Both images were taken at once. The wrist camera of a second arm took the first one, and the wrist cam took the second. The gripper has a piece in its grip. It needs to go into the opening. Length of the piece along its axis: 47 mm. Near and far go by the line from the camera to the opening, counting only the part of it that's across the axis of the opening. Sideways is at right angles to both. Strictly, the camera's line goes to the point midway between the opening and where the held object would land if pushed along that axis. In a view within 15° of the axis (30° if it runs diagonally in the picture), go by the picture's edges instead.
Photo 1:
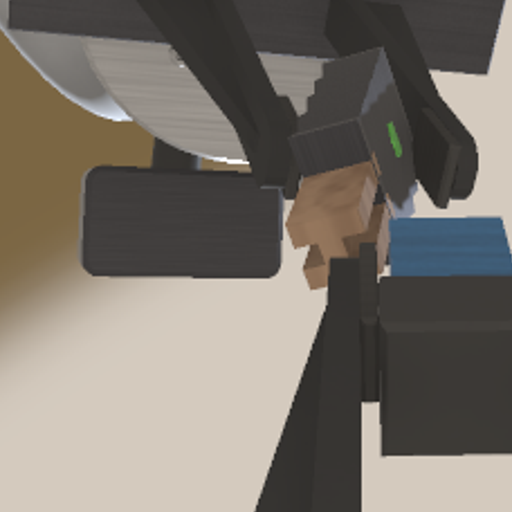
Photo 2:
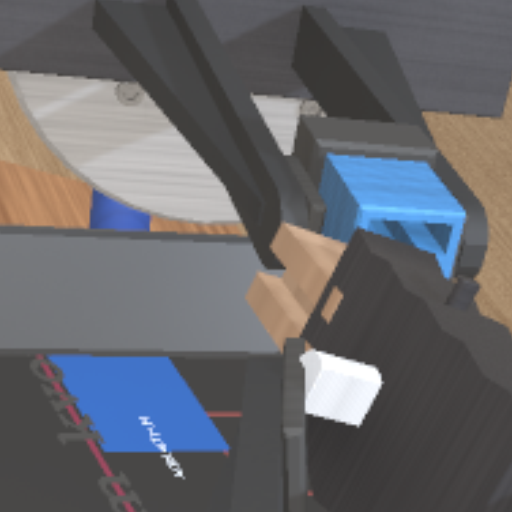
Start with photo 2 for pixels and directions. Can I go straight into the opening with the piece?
Not yet. Tilt the piece's tail end 6 degrees left and 3 degrees toward the camera, pivoting on its tip. Roll it 17 degrees counterclockwise, as seen from its tail end. Shift the piece 10.2 mm right and 7.7 mm away from the camera. Then guide it straight in.
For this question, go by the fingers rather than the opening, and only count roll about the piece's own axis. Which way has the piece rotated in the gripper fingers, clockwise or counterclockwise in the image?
Clockwise
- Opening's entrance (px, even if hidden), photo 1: (444, 264)
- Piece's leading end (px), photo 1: (333, 251)
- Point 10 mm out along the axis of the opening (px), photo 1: (437, 222)
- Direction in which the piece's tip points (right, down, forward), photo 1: [-0.12, 0.40, -0.91]
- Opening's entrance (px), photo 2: (402, 261)
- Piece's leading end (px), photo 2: (298, 270)
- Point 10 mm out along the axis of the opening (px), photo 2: (431, 305)
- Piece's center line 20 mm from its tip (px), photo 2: (373, 365)
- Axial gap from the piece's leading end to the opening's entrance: 3.1 mm
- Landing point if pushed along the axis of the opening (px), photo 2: (292, 257)
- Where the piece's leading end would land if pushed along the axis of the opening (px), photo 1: (333, 264)
